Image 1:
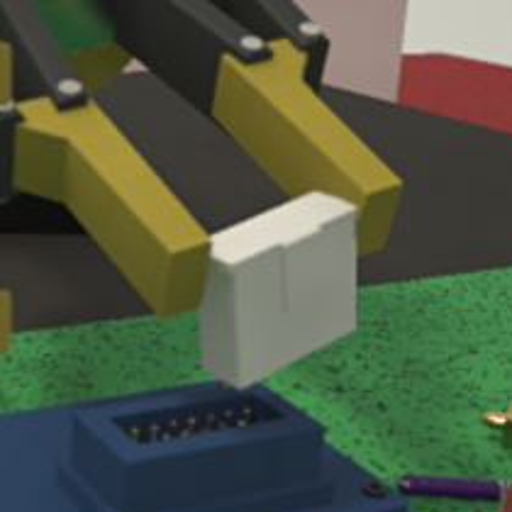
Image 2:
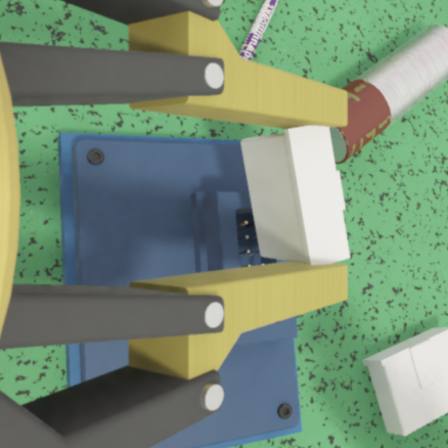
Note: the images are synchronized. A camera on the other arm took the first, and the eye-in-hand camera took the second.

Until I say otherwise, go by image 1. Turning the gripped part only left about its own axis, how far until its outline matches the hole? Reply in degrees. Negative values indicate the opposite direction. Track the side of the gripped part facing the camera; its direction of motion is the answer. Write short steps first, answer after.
Across its leading end, its midline runs from (259, 339) to (301, 358)
Matched to the hole, that would run from (263, 337) to (297, 360)
So it's rolled about 11° right
Answer: 11

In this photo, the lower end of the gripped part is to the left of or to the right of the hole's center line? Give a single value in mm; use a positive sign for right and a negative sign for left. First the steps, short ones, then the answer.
Leading end at (280, 349), hole at (198, 417)
Gap along the axis ≈ 11.3 mm
Pushed straight in, it lands at (274, 402)
Its miss has a component of 74.6 px right
Scale that way ≈ 5.26 px/mm
Offset = 74.6 / 5.26 = 14.2 mm
Answer: 14.2

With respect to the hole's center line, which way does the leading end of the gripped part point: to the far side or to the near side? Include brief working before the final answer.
Leading end at (280, 349)
20 mm back along its center line: (276, 256)
If it were straight, that would be at (290, 251)
The difference has a component of 4.5 px to the near side
At about 1.57 px/mm, that's 4.5 / 1.57 = 2.9 mm
Its tail end leans asin(2.9 / 20) = 8° that way, so its leading end points to the far side
Answer: far side

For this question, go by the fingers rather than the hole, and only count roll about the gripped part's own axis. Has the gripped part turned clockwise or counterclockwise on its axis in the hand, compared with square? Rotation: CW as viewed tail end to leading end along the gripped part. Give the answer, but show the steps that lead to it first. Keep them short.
Across its leading end, its midline runs from (259, 339) to (301, 358)
Square in the fingers, that would run from (263, 337) to (297, 360)
So it's rolled about 11° counterclockwise
Answer: counterclockwise

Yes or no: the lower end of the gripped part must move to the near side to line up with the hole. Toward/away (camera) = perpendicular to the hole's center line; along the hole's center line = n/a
yes

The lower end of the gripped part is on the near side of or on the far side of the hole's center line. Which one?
far side
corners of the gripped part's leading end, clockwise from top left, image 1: (199, 369), (316, 311), (358, 328), (240, 391)
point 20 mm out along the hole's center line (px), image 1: (206, 319)
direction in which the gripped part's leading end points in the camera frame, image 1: [0.12, 0.92, 0.37]
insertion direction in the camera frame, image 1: [-0.03, 0.96, 0.27]
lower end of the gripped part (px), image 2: (267, 195)
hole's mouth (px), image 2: (258, 265)
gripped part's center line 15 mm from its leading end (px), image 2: (295, 195)
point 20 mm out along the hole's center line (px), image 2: (291, 258)
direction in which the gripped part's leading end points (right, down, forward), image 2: [-0.57, 0.00, 0.82]
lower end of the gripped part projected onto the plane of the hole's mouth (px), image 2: (250, 202)
